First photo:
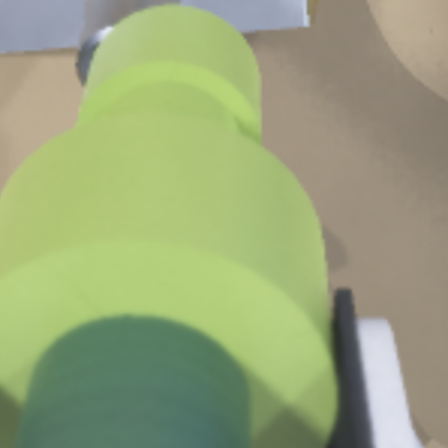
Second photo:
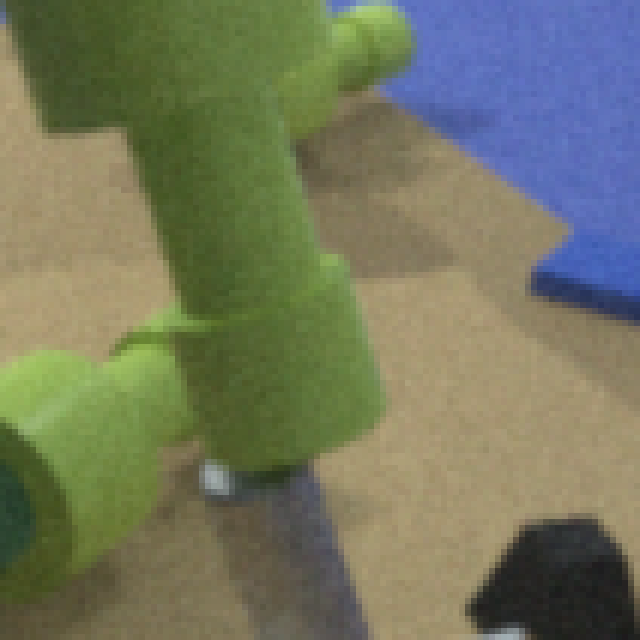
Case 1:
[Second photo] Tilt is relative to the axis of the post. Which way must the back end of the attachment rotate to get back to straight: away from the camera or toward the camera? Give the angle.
Toward the camera, 11°
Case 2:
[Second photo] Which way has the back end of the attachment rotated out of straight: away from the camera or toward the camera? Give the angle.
Away from the camera, 11°
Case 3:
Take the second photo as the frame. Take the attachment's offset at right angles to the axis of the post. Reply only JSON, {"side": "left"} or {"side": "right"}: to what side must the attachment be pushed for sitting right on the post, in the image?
{"side": "left"}
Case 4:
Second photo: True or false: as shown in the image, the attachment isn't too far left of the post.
True
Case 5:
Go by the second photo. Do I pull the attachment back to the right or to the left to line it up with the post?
left
